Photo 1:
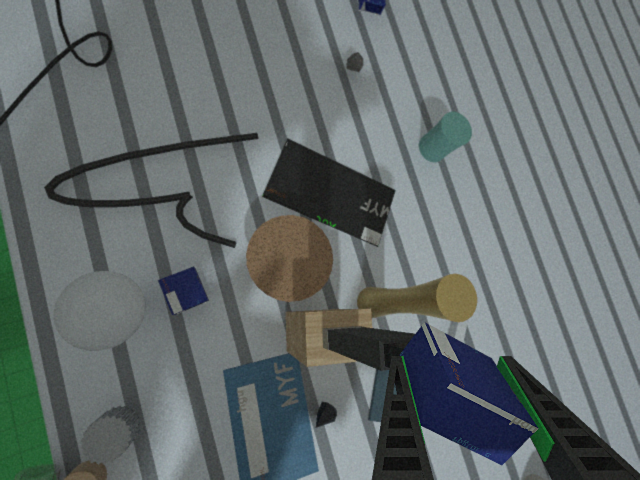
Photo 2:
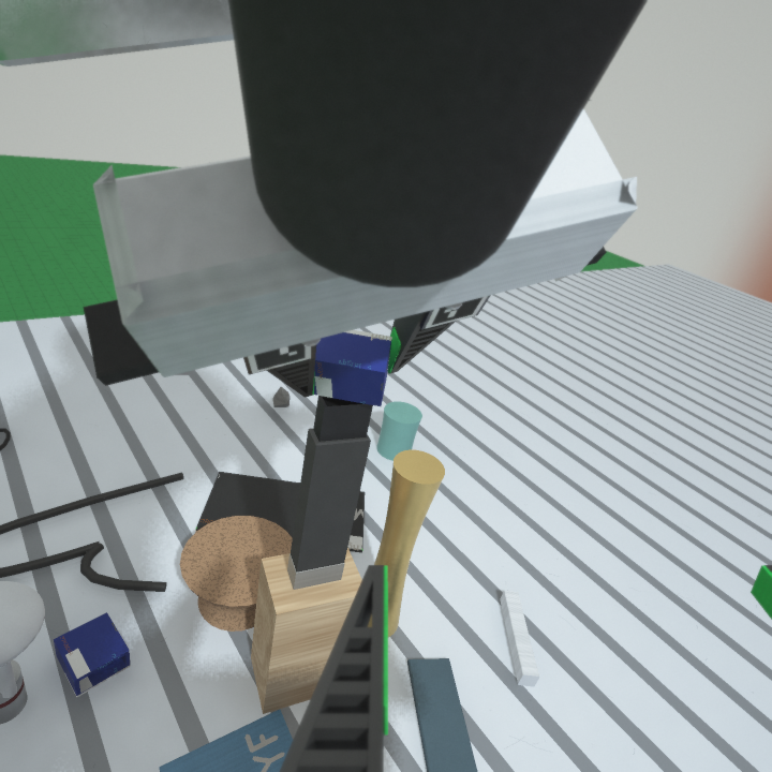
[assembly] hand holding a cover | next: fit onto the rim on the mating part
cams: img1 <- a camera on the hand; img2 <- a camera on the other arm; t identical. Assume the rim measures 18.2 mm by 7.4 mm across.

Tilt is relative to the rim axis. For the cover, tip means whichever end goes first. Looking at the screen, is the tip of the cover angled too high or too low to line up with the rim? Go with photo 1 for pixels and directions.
Too high
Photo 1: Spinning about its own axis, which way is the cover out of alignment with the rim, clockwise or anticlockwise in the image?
It's out clockwise.
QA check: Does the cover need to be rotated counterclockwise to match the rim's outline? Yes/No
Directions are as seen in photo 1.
Yes
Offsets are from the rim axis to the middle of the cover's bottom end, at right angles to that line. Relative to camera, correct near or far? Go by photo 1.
Near
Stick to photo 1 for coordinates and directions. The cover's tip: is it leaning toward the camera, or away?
away
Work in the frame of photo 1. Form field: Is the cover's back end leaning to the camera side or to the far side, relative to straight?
The back end leans 11.5° to the camera side.
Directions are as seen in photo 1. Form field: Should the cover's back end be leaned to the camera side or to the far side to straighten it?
The back end should be leaned 11.5° to the far side.
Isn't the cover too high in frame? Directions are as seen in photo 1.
Yes
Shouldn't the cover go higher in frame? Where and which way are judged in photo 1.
No
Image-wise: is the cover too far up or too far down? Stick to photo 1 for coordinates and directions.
Too far up
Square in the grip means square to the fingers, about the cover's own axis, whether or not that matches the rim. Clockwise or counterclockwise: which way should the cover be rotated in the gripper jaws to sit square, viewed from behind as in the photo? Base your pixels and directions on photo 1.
Counterclockwise
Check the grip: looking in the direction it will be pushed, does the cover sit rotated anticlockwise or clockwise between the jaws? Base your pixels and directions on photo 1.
It sits rotated clockwise between the jaws.
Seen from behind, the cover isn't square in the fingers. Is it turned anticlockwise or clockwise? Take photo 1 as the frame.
clockwise
